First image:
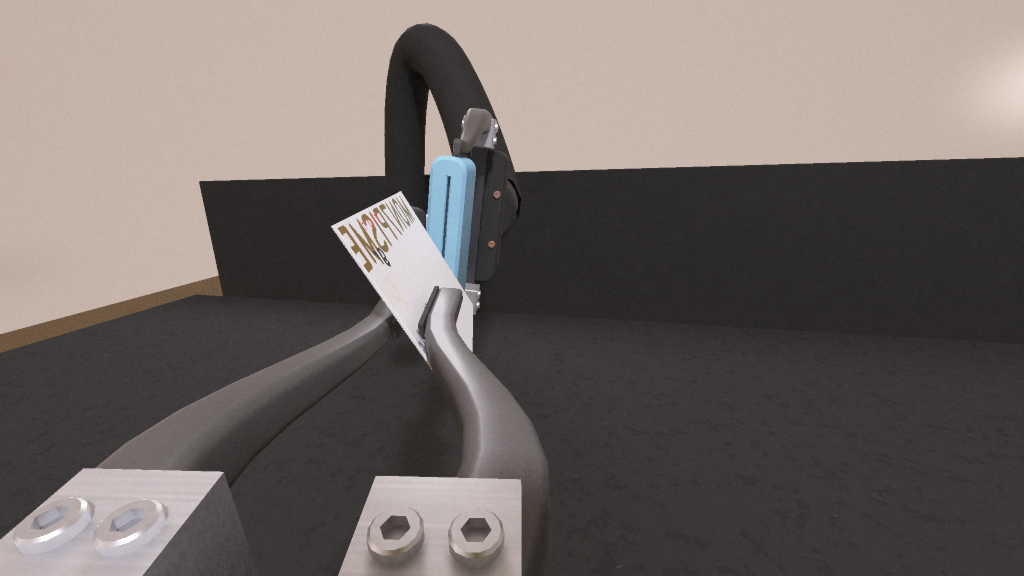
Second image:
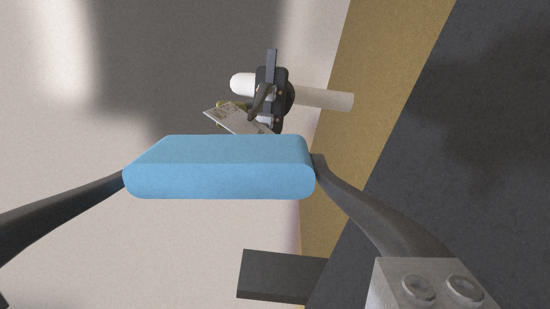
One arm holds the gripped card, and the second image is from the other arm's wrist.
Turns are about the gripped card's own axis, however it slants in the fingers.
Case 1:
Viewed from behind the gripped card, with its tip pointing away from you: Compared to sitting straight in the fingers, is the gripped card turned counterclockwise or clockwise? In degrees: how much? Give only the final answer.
30.1° counterclockwise
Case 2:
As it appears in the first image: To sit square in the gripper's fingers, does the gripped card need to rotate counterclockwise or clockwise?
Clockwise
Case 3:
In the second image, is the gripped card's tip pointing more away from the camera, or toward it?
Toward
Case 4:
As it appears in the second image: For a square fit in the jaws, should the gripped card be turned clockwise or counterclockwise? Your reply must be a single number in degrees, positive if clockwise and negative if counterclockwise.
-30.1
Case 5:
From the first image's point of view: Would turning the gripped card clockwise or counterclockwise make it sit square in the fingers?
Clockwise
